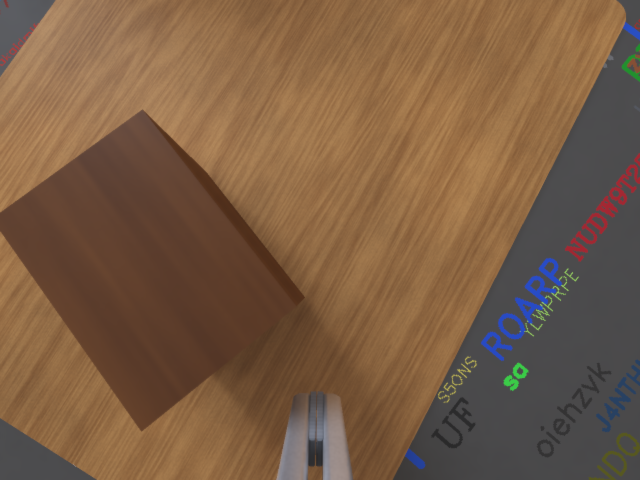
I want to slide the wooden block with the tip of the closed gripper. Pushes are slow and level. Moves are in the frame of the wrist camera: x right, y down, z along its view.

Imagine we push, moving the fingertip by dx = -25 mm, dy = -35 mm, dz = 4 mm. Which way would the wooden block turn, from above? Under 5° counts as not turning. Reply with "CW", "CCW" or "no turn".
CCW
